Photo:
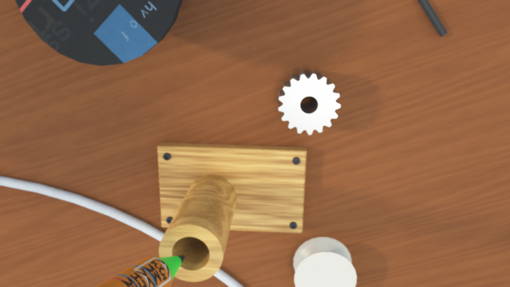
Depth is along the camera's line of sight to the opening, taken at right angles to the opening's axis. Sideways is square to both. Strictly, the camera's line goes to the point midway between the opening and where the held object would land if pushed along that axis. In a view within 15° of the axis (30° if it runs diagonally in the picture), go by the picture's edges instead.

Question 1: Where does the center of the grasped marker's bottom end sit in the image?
(183, 256)

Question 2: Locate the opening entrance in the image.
(190, 253)

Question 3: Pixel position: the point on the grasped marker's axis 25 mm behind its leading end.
(144, 282)

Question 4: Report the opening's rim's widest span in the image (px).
38 px

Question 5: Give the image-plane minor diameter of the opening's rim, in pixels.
33 px

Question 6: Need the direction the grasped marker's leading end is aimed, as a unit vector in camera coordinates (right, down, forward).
[0.41, -0.11, 0.90]

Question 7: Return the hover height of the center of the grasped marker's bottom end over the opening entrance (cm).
0.38 cm
